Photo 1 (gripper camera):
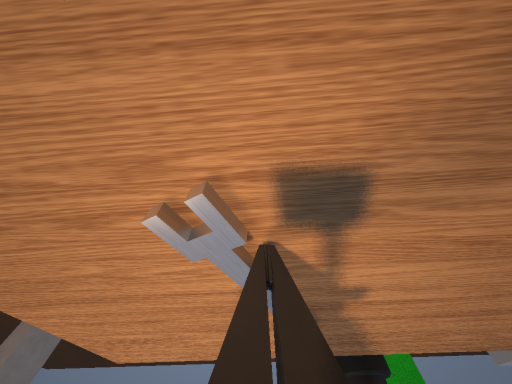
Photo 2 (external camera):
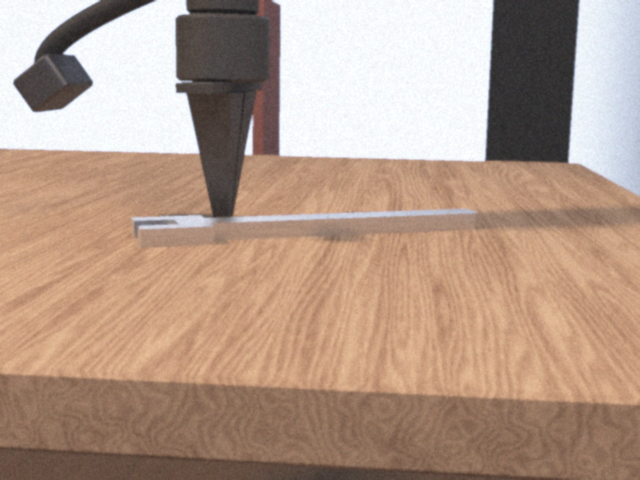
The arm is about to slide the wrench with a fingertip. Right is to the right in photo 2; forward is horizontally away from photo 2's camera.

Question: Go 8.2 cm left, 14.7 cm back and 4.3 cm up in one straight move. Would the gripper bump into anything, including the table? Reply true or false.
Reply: true
